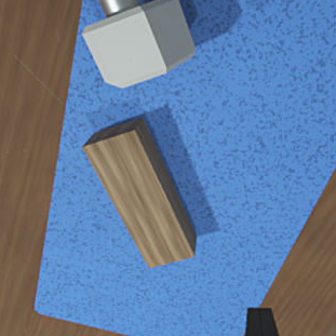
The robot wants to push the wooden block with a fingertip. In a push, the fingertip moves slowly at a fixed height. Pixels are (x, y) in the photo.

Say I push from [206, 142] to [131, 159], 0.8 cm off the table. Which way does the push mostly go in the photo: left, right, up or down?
left

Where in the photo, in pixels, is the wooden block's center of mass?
[145, 197]

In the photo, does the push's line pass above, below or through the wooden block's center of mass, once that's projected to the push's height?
Above it

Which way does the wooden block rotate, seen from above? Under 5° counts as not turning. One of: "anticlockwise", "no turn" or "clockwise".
anticlockwise
